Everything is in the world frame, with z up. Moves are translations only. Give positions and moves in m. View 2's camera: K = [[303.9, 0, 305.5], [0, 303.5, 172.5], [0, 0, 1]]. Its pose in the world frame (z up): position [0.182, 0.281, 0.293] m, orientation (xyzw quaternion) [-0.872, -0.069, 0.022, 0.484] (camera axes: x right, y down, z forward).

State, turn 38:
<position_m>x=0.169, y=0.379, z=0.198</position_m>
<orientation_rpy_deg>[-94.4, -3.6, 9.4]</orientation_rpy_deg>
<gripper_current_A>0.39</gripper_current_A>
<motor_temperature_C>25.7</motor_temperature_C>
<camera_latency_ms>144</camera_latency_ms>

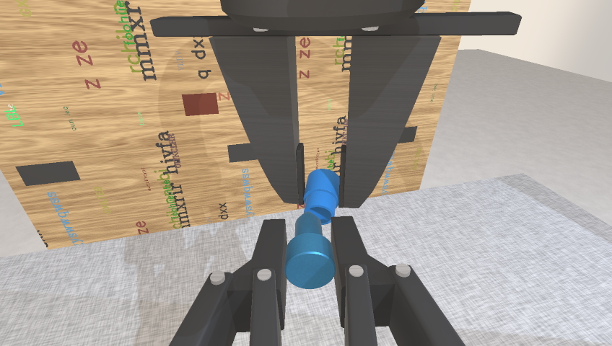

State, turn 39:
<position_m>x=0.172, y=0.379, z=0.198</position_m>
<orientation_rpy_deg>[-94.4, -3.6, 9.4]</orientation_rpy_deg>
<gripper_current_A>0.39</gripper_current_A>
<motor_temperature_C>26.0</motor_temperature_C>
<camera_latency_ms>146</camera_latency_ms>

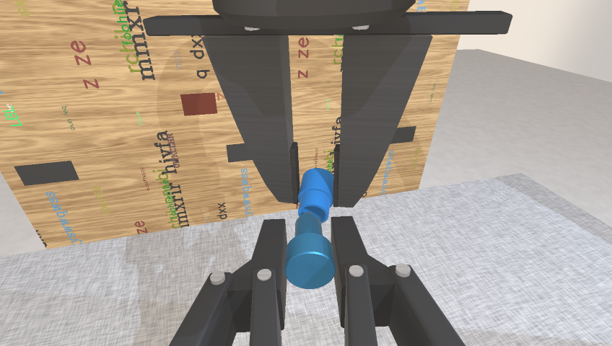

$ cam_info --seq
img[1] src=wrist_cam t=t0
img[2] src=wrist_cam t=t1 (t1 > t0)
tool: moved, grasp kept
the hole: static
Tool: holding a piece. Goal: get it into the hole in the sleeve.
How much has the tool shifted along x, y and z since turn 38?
x=0.003, y=0.000, z=0.000
